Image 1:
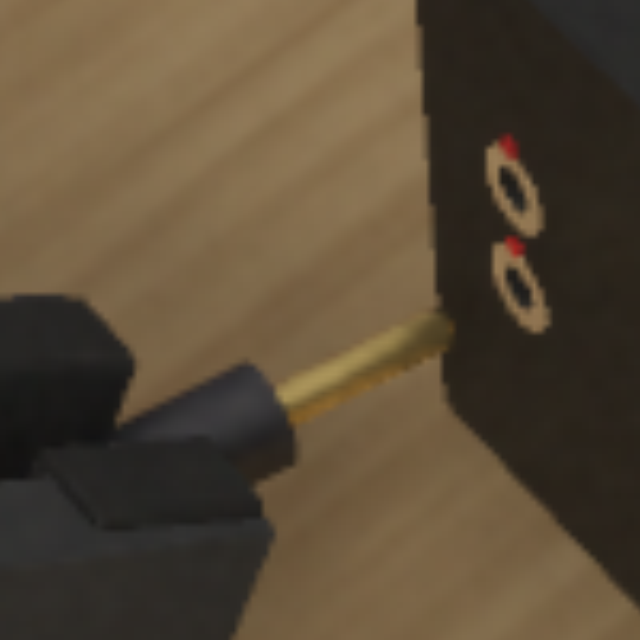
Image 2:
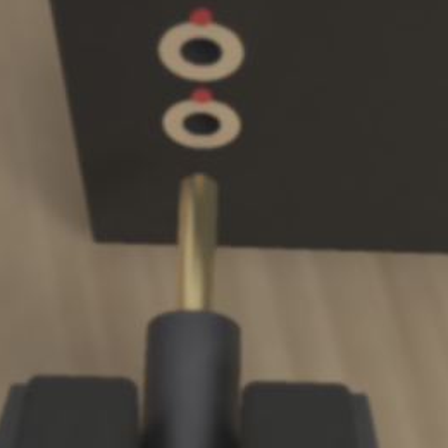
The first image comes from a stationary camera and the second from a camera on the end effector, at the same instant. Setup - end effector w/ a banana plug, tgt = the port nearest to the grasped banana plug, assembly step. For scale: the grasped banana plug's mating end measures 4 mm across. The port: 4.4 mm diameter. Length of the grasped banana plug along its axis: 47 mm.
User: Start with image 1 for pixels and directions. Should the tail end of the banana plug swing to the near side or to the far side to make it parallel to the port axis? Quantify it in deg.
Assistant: 0°
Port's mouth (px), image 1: [519, 287]
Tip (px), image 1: [445, 324]
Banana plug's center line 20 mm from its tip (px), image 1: [246, 424]
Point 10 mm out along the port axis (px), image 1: [421, 336]
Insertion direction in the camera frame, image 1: [0.83, -0.42, 0.35]
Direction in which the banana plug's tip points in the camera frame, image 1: [0.83, -0.42, 0.35]
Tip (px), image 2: [199, 182]
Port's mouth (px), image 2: [201, 124]
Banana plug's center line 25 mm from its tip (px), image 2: [191, 394]
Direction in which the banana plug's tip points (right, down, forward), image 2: [0.01, -0.94, 0.35]
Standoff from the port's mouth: 7.5 mm
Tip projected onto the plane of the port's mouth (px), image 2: [201, 124]
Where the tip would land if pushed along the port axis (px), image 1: [518, 287]

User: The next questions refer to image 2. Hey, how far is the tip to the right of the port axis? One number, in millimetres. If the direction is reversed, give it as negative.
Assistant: -0.1
